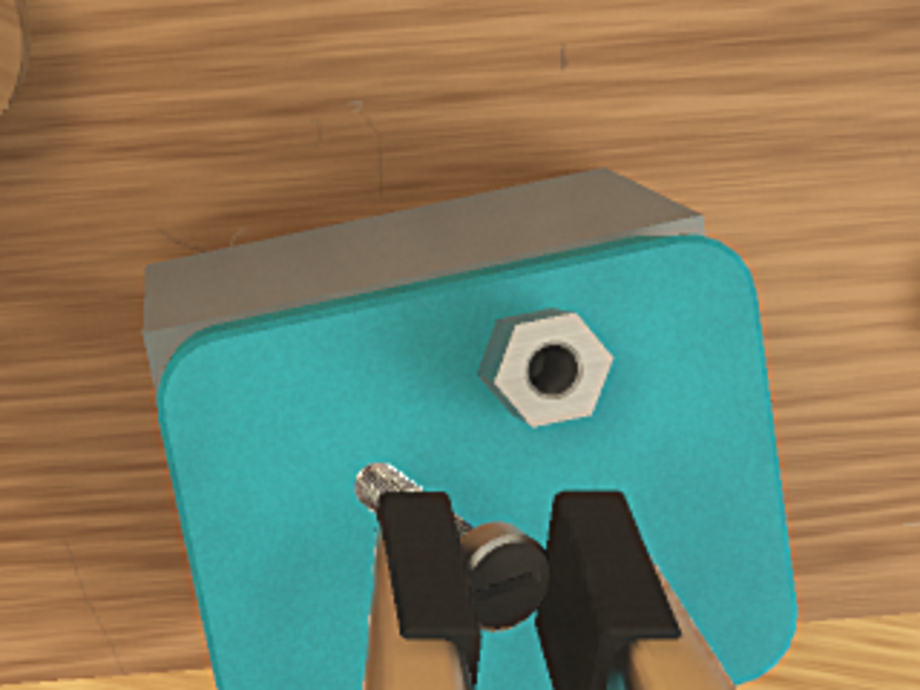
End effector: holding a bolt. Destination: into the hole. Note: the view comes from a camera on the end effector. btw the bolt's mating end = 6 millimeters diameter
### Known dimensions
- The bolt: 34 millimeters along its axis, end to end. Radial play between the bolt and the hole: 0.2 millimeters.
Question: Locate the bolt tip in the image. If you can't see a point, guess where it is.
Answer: (374,483)
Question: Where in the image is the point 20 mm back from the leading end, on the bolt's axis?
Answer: (448,540)
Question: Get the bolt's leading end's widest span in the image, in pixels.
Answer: 46
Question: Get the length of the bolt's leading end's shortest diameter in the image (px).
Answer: 38
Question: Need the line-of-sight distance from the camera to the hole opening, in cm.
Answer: 19.7 cm
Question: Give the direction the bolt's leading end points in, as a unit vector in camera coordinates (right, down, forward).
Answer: [-0.33, -0.38, 0.86]
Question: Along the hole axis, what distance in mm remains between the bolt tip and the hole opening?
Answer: Unclear when looking along the axis: roughly 0 to 21 mm. A side view would help.
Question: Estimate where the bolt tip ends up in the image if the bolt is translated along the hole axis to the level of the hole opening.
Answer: (371,478)
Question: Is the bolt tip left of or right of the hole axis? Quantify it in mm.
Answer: 23 mm left
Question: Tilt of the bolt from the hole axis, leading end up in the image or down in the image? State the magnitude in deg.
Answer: 11 degrees up
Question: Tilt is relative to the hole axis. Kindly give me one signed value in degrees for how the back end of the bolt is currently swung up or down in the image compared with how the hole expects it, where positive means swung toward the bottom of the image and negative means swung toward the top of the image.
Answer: +11°
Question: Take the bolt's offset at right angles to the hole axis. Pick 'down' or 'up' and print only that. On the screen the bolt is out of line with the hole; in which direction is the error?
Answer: down
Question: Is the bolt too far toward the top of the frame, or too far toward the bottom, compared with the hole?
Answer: Too far toward the bottom
